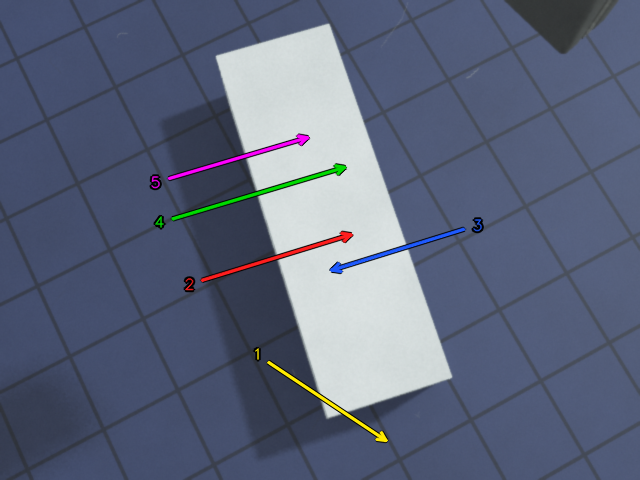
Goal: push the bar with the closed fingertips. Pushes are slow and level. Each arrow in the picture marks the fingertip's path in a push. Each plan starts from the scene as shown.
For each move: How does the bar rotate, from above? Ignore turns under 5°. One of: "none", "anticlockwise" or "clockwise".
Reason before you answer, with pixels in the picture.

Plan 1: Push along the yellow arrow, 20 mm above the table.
Center of mass: [327, 221]
Path: [268, 362] to [385, 440]
Looking along the push, its line passes 50 mm right of the center of mass.
Pushing on the right turns it counterclockwise.
Answer: anticlockwise

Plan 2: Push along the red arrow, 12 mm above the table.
Center of mass: [327, 221]
Path: [202, 280] to [350, 234]
Looking along the push, its line passes 6 mm right of the center of mass.
Pushing on the right turns it counterclockwise.
Answer: anticlockwise
